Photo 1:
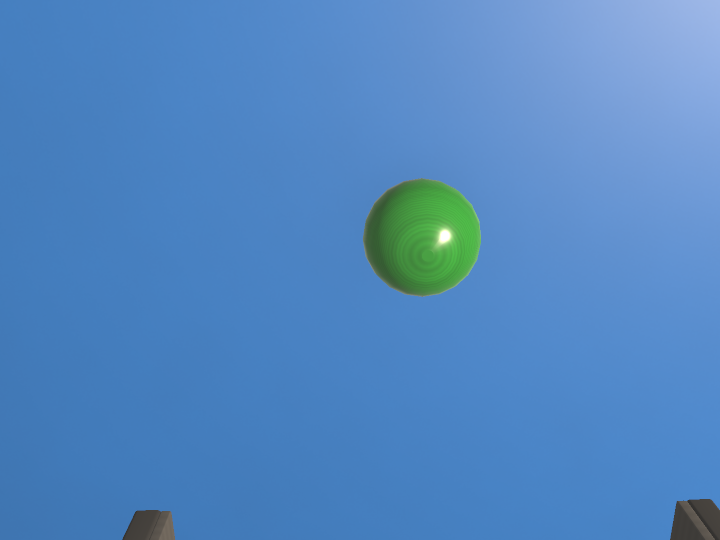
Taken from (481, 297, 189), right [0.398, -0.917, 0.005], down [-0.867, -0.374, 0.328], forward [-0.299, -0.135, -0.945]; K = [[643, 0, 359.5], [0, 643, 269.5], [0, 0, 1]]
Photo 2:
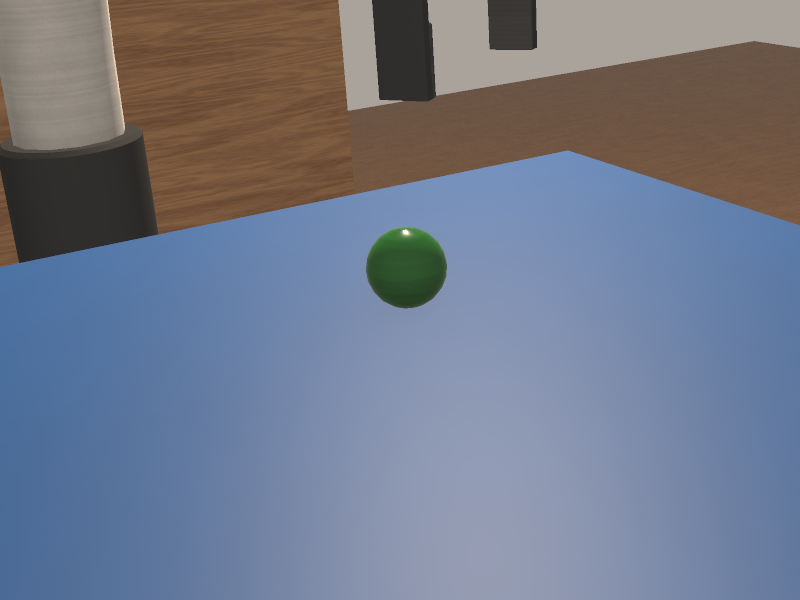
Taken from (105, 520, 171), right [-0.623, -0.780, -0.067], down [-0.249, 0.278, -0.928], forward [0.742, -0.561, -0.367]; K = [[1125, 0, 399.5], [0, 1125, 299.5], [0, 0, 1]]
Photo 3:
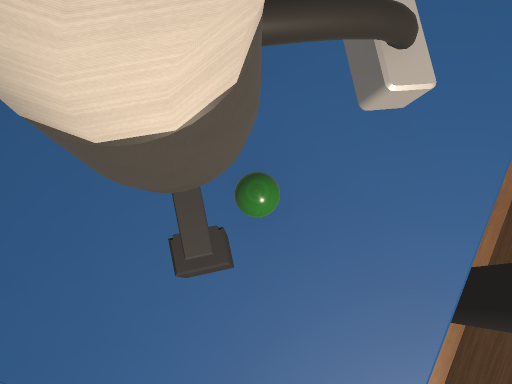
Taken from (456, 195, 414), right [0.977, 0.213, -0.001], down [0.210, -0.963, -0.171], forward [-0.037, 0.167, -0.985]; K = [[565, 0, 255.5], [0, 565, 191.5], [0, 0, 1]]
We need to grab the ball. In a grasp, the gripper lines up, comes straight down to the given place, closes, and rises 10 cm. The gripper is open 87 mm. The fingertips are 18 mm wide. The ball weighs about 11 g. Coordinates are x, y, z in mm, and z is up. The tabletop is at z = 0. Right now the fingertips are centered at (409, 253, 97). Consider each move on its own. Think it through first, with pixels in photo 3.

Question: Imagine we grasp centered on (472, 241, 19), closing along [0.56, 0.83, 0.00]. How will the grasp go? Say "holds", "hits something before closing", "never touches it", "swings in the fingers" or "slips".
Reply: Open fingertips: (246, 273) and (335, 188)
Their height above the table: 19 mm
Way in: clear.
Between the pads: nothing. They close 10 mm to the side of it.
Answer: never touches it

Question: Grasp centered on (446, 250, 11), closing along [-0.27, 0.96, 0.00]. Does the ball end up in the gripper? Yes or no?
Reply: Open fingertips: (255, 152) and (262, 271)
Their height above the table: 11 mm
Way in: clear.
The fingers overlap it by 22 mm from their tips.
Width at the pads: 31 mm
Once gripped, the pads press on it head-on.
Weight: about 11 g
Center of mass: (257, 194), 1 mm horizontally from the middle of where it's gripped
The pads can hold that.
Answer: Yes

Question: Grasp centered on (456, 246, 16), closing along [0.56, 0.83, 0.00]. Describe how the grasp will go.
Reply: Open fingertips: (226, 261) and (314, 176)
Their height above the table: 16 mm
Way in: clear.
The fingers overlap it by 13 mm from their tips.
They meet a corner or a slope.
That's too steep for friction to hold.
Answer: It slips out as the fingers close.

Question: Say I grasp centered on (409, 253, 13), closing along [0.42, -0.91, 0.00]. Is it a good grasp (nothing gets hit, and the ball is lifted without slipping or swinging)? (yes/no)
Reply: Open fingertips: (198, 138) and (222, 254)
Their height above the table: 13 mm
Way in: clear.
Between the pads: nothing. They close 8 mm to the side of it.
Answer: no
